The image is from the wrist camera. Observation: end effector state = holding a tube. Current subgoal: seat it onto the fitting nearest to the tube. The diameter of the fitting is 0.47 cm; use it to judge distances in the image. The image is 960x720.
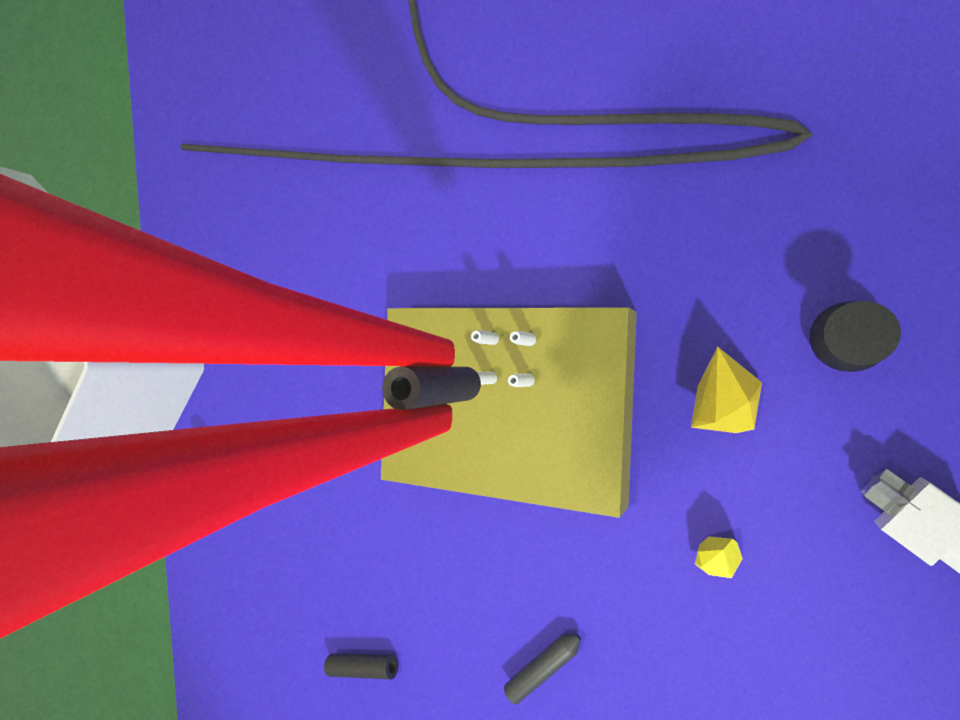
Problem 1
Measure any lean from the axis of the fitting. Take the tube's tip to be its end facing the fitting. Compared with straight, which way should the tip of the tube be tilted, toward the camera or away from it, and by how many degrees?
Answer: Toward the camera, 3°

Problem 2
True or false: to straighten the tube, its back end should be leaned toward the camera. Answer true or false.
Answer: false

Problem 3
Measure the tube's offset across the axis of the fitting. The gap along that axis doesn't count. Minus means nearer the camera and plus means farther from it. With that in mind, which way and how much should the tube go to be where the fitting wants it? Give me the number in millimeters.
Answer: +2.2 mm

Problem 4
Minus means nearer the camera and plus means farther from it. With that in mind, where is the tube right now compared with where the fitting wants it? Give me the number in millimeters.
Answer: -2.2 mm

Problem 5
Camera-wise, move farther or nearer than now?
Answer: Farther
